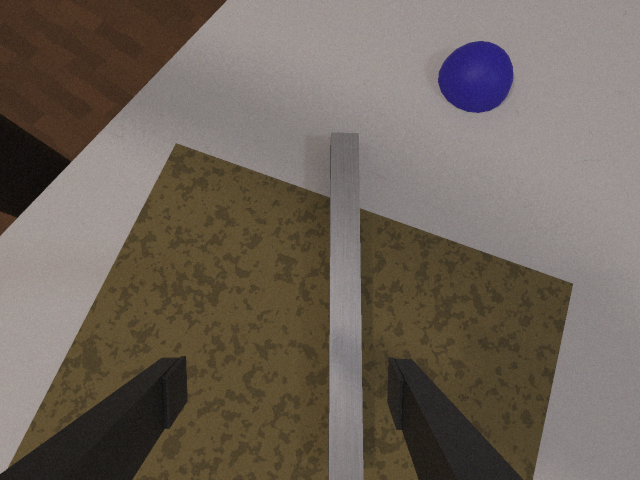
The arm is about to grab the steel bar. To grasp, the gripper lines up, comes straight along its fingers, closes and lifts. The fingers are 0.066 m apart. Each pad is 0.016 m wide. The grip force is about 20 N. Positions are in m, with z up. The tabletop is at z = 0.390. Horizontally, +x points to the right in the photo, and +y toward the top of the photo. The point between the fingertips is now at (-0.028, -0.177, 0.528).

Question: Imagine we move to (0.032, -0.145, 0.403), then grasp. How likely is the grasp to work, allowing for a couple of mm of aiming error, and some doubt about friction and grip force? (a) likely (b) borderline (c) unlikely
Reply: c

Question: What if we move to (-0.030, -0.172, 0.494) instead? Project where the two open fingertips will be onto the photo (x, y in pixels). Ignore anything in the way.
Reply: (210, 355) and (366, 356)

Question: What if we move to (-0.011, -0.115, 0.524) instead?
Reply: (249, 205) and (423, 207)

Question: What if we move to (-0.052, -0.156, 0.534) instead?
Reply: (112, 314) and (315, 315)
